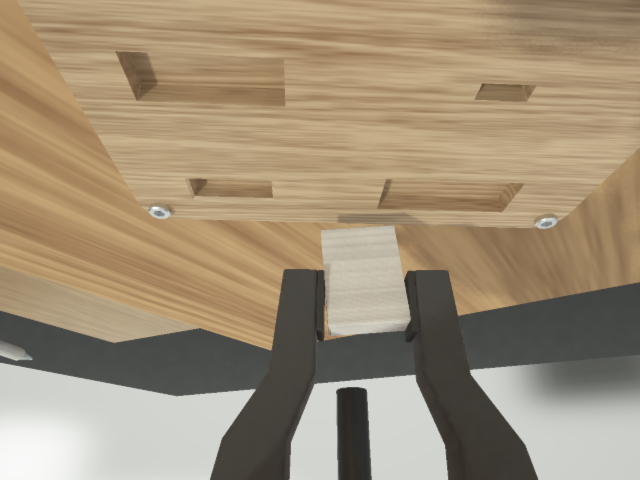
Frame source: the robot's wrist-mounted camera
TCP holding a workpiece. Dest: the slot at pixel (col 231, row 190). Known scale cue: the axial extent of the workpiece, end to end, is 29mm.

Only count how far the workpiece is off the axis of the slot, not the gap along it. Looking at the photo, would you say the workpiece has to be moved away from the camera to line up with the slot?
No
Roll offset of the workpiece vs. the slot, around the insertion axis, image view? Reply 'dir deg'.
ccw 4
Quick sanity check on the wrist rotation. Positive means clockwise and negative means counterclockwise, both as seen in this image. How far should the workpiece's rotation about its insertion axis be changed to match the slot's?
4°
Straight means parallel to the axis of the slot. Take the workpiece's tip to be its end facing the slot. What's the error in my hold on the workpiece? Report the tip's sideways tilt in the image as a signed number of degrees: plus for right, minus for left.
-4°
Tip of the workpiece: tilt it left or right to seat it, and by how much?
Right by 4°
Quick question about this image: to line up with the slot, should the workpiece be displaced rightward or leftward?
It should be displaced leftward.
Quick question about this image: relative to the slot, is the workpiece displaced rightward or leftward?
It's displaced rightward.
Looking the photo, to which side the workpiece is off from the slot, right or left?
Right
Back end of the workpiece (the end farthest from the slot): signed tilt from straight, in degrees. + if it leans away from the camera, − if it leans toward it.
-2°
